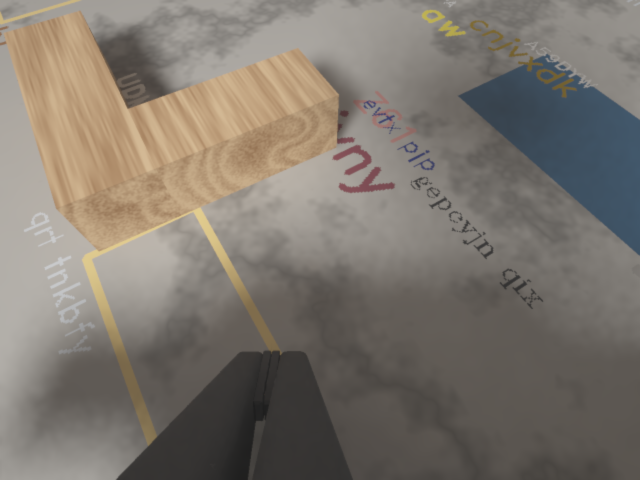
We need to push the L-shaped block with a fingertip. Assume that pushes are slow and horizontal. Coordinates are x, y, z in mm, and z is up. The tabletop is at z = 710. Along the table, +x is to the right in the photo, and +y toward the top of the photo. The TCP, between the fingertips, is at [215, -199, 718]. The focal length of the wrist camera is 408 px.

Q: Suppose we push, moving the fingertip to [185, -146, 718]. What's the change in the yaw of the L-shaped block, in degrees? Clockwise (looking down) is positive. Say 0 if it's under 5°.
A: 0

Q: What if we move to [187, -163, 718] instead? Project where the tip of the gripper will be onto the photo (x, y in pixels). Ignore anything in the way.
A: [165, 213]
